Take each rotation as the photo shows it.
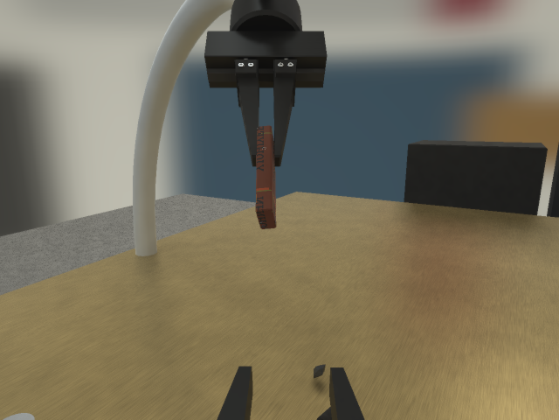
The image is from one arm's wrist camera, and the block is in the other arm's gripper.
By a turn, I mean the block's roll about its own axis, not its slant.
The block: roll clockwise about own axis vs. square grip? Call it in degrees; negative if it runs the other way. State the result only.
-7
